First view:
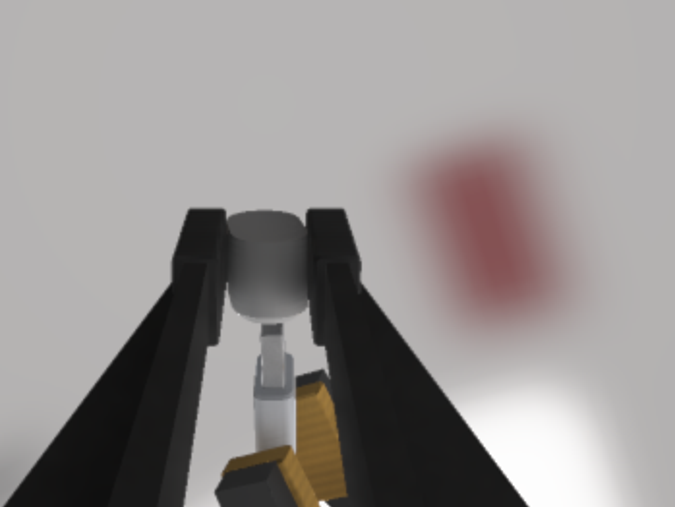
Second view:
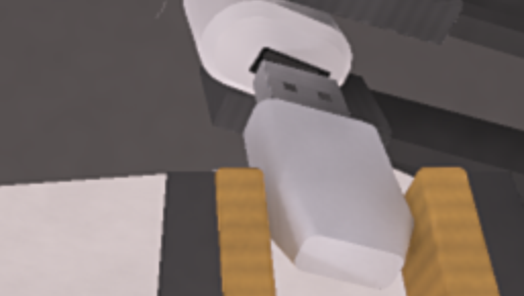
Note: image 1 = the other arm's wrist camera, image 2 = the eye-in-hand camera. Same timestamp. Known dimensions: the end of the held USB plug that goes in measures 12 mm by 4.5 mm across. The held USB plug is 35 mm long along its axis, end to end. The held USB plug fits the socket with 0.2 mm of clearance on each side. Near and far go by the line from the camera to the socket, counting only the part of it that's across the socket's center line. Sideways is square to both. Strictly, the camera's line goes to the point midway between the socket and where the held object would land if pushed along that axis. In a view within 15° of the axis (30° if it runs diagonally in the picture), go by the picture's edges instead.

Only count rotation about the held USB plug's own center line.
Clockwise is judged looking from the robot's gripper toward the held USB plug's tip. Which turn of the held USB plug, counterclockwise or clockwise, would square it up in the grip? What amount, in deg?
counterclockwise, 17°
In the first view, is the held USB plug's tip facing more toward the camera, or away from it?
toward
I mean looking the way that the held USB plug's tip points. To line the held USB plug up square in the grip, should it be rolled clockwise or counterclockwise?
counterclockwise
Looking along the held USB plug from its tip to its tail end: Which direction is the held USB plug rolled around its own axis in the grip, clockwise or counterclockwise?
counterclockwise
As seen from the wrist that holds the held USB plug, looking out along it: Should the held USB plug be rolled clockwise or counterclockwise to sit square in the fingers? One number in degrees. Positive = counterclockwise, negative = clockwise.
17
